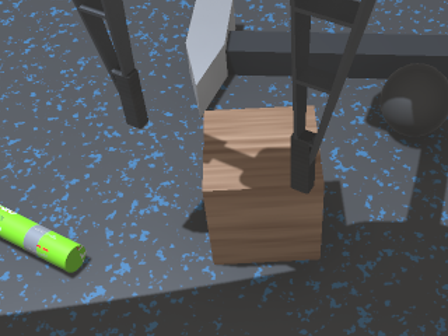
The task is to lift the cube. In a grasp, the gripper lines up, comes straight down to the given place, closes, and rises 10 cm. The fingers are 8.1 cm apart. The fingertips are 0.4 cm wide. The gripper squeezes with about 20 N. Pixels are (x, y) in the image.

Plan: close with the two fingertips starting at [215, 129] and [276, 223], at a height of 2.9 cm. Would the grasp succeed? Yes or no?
No
